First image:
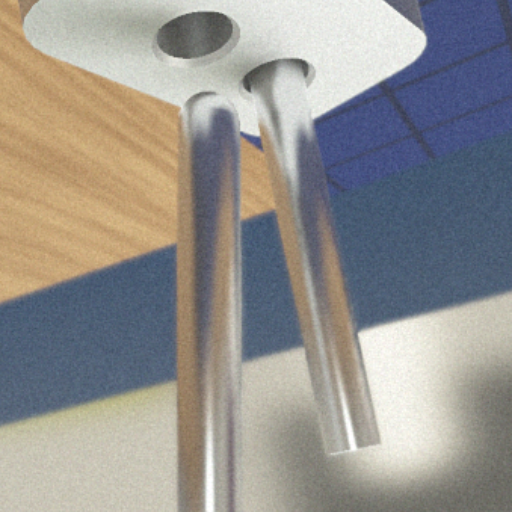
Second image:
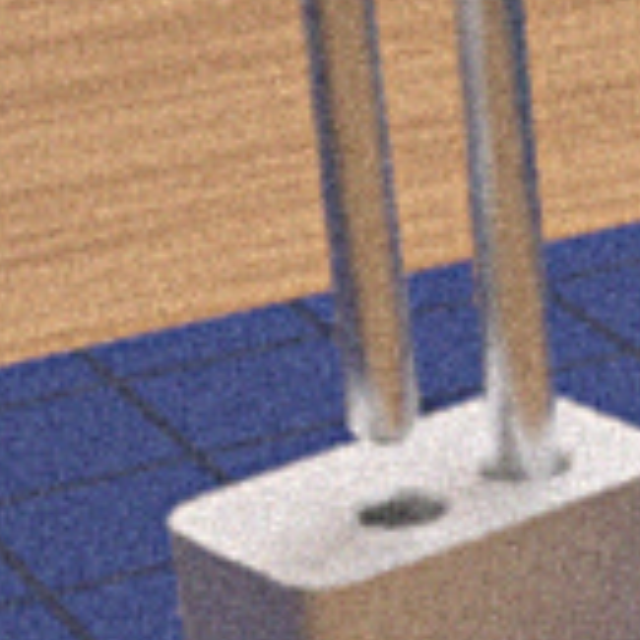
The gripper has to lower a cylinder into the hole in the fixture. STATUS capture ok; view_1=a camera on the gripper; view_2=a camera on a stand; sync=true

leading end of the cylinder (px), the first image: [208, 95]
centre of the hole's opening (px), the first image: [196, 41]
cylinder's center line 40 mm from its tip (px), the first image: [209, 453]
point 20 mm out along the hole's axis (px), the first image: [229, 208]
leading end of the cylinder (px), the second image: [386, 440]
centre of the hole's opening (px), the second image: [400, 508]
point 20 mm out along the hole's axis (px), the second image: [382, 314]
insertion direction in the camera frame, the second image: [0.07, 0.91, 0.42]
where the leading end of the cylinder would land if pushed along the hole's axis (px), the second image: [393, 508]
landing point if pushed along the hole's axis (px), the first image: [197, 36]
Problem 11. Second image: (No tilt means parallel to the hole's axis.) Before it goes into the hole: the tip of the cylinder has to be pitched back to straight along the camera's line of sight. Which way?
Toward the lens
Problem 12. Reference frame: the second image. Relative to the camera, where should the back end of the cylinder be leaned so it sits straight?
Away from the camera
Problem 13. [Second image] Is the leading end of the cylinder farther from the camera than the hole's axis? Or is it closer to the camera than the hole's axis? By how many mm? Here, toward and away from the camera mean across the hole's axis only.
farther, 0.2 mm
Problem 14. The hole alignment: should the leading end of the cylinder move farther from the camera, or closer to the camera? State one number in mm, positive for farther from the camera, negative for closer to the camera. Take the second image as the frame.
-0.2
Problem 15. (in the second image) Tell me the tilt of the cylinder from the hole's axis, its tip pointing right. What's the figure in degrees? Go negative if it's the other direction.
+1
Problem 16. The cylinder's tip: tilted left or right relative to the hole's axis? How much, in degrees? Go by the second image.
right, 1°
